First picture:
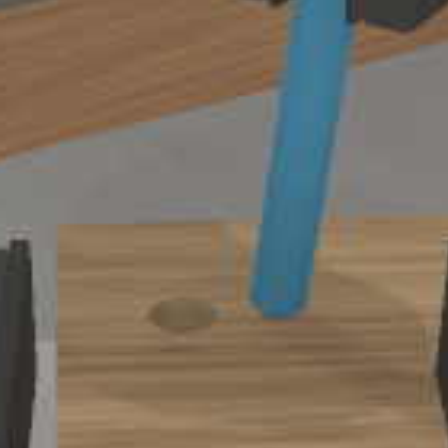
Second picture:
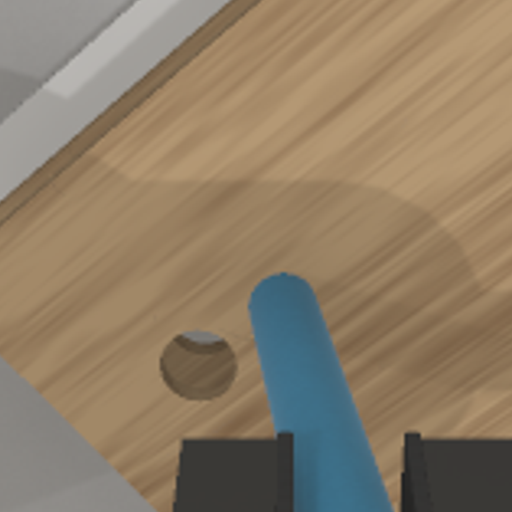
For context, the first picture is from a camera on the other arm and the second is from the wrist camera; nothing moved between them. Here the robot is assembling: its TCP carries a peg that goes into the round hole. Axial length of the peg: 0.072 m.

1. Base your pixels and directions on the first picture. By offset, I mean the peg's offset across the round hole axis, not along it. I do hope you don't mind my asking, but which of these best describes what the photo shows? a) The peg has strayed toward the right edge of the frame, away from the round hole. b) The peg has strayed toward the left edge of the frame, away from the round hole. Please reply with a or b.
a

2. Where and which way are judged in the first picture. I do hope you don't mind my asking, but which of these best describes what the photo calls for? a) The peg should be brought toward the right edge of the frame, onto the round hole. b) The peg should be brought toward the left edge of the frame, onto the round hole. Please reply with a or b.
b

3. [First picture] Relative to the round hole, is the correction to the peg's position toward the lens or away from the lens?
Toward the lens

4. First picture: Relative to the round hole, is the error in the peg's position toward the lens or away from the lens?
Away from the lens

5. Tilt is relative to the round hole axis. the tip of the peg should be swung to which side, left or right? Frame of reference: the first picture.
right
